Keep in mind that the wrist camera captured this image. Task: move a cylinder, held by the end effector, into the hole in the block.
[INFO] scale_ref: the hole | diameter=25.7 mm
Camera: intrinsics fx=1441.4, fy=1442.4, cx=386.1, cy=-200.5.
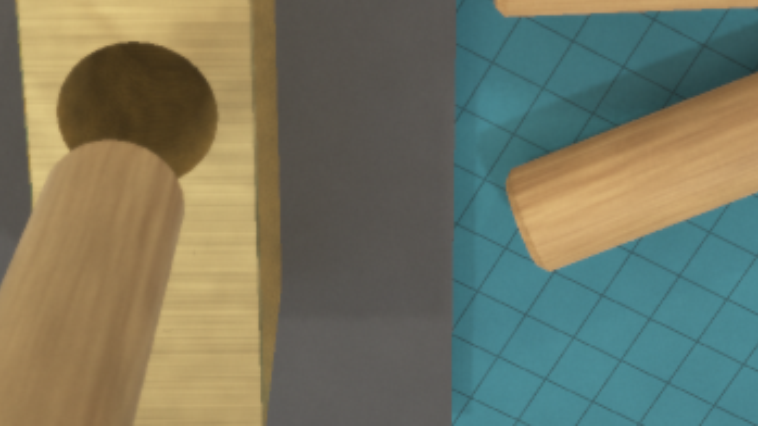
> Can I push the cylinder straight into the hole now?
Yes. It's lined up and straight, so push it straight in.
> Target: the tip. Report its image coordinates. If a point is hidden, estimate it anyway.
(115, 197)
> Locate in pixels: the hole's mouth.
(137, 115)
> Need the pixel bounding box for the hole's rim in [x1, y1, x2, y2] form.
[57, 42, 217, 186]
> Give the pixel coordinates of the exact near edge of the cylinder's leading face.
(132, 148)
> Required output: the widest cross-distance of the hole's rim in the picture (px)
162 px
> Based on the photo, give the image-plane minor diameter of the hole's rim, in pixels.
144 px
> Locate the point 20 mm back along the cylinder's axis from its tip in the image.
(88, 279)
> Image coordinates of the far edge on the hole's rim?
(114, 183)
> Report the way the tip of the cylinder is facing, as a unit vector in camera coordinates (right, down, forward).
[0.00, -0.27, 0.96]
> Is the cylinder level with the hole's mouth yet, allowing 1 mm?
no
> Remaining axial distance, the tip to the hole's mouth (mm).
23.5 mm
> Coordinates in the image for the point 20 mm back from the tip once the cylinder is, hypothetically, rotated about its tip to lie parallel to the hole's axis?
(88, 279)
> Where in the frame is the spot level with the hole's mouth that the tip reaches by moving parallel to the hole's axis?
(141, 118)
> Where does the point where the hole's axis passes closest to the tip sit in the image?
(110, 194)
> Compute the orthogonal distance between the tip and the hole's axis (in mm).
0.9 mm
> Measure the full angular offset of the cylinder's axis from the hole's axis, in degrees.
0 deg
